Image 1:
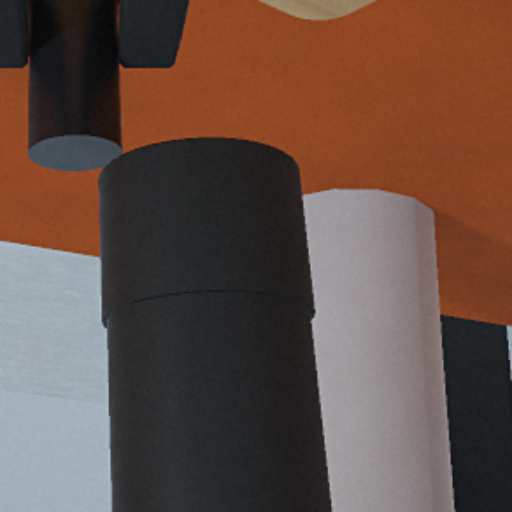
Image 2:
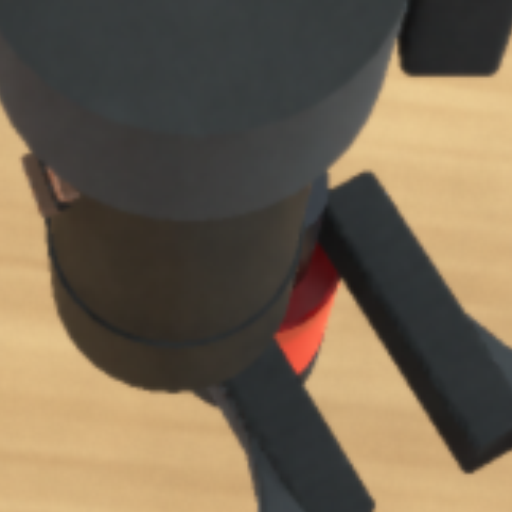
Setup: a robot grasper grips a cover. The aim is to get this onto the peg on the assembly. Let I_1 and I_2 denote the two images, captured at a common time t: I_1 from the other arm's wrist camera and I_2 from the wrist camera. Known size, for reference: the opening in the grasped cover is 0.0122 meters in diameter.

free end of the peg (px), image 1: (75, 153)
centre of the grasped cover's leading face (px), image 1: (198, 175)
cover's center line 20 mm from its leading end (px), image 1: (210, 350)
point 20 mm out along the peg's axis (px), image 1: (77, 319)
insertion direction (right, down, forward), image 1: [-0.01, -0.88, 0.47]
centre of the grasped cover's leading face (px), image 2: (172, 274)
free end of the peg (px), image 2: (272, 182)
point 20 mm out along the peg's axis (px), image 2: (286, 111)
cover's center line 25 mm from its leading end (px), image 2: (177, 188)
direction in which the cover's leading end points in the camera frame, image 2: [-0.05, 0.41, 0.91]
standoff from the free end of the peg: 4.7 mm
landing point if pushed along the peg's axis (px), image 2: (171, 287)
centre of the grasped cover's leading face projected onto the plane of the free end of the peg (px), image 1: (195, 137)
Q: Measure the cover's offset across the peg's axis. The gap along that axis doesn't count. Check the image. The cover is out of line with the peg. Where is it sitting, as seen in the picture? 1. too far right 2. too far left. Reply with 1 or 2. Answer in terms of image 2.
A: 2
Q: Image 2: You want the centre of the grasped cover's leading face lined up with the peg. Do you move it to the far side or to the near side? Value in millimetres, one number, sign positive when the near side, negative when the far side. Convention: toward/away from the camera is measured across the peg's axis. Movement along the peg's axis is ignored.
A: -12.0
